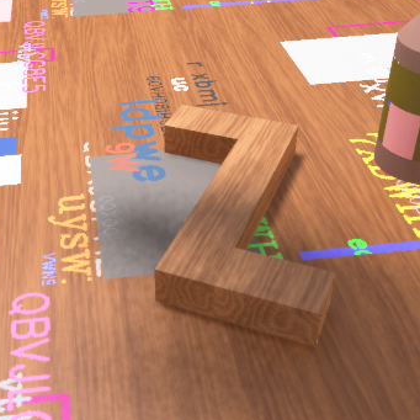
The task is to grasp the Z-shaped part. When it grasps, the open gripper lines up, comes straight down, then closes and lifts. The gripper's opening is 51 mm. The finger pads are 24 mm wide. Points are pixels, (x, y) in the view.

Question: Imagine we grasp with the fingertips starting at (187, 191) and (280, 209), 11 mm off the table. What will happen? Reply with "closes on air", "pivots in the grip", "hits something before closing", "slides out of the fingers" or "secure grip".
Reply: secure grip
